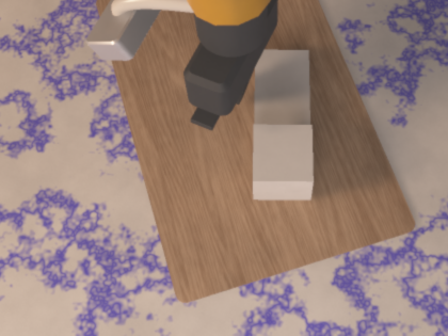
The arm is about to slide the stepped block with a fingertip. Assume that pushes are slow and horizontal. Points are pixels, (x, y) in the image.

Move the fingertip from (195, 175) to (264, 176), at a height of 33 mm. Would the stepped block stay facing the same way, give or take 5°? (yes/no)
no
